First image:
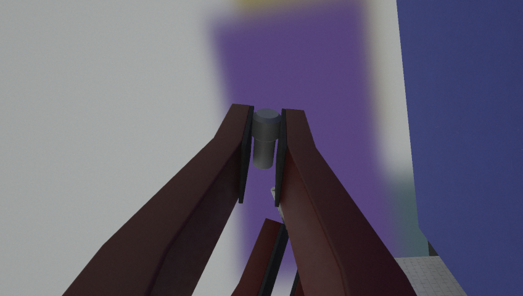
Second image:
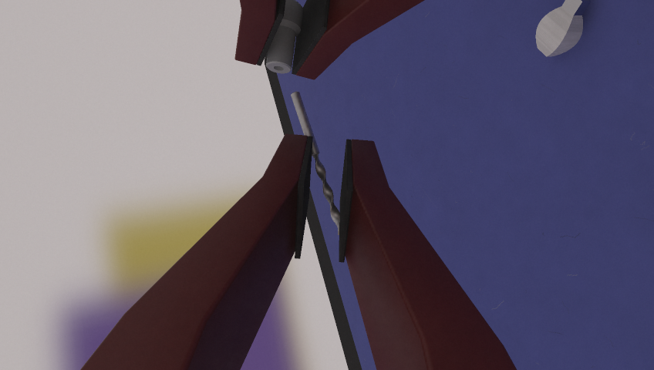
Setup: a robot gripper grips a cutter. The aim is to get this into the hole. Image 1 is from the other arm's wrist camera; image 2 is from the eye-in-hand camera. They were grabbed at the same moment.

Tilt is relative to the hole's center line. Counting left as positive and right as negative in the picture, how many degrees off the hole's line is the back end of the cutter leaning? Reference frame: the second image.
-25°
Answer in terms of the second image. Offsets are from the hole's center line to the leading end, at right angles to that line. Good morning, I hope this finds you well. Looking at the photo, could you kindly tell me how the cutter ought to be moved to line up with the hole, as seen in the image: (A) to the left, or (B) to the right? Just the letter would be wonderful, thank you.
A
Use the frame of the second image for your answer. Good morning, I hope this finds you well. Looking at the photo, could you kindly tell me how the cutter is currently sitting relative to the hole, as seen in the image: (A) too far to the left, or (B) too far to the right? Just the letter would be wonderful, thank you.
B
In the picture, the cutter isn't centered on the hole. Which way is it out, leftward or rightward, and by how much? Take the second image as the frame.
Rightward, 6.5 mm
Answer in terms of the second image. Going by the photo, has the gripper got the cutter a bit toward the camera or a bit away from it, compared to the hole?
A bit toward the camera, 3.2 mm.
